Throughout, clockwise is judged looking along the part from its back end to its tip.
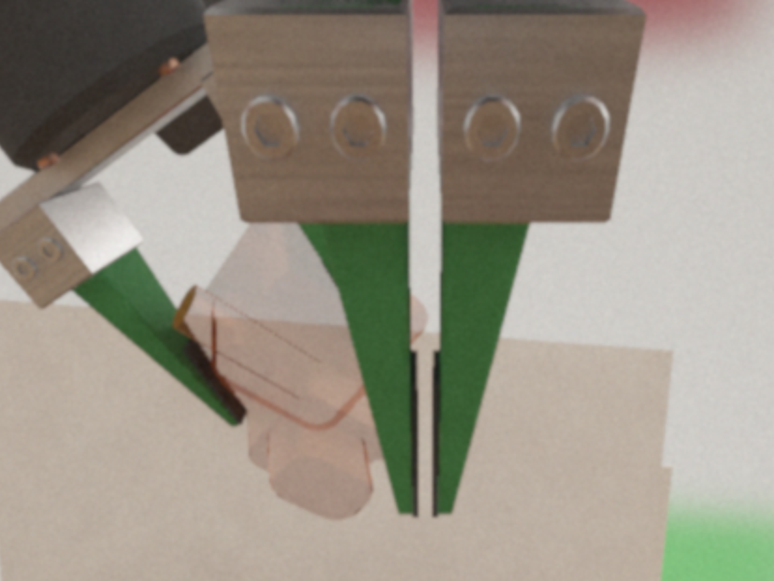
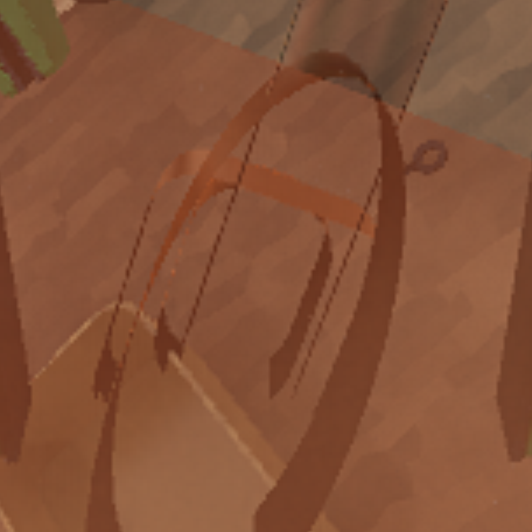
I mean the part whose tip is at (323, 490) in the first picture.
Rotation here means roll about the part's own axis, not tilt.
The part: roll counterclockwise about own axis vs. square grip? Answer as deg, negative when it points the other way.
-20
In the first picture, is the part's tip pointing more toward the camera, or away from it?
Toward
